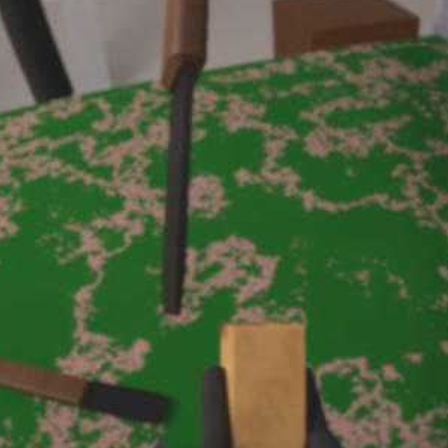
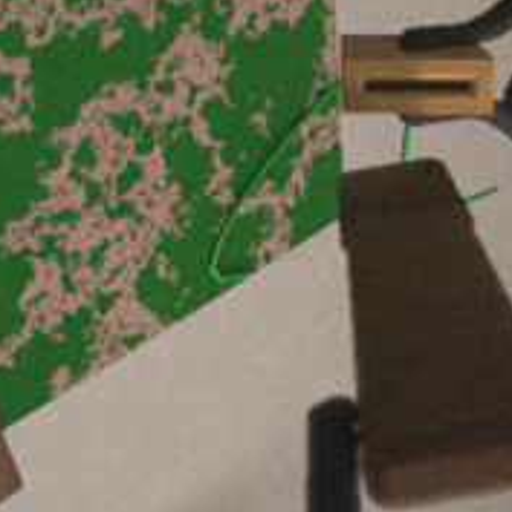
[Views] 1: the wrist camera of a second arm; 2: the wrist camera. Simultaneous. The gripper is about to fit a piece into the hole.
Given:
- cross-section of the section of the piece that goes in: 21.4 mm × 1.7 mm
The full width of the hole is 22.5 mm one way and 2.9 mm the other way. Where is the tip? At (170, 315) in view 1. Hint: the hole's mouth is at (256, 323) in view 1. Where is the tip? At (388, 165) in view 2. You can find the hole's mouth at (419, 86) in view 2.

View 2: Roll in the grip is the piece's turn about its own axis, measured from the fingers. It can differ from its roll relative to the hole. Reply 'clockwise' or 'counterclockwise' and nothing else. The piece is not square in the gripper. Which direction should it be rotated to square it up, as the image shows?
clockwise

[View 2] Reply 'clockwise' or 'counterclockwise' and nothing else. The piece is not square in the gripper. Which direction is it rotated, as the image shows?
counterclockwise

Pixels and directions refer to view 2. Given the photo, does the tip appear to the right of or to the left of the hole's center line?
Left

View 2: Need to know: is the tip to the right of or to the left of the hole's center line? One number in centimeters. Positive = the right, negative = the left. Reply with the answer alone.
-0.63

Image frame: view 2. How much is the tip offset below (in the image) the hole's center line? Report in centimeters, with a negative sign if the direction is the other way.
1.64

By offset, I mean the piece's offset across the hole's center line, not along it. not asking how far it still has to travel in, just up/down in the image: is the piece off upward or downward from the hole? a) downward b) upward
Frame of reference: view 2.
a

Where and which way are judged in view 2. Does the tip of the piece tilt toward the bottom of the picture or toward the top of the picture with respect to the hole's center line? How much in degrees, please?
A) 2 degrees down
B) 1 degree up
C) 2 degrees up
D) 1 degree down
A

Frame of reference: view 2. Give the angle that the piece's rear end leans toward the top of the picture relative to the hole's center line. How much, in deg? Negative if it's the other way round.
2

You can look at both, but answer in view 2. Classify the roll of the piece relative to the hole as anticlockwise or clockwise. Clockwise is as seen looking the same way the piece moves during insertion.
Anticlockwise

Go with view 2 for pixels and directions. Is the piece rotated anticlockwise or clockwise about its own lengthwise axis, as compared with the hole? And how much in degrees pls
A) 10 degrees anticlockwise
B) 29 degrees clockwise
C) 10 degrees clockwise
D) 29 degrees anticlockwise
A
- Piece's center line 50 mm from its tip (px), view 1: (181, 82)
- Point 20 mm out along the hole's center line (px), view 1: (255, 220)
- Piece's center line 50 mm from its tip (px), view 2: (407, 233)
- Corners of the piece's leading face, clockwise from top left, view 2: (345, 171), (430, 156), (431, 160), (346, 175)
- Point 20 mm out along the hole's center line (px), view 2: (429, 105)
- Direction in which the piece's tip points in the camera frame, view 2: [-0.03, -0.08, 1.00]
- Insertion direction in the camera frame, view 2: [-0.03, -0.12, 0.99]
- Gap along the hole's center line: 0.17 cm
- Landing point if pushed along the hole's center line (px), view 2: (387, 163)
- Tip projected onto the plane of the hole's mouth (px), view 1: (170, 323)
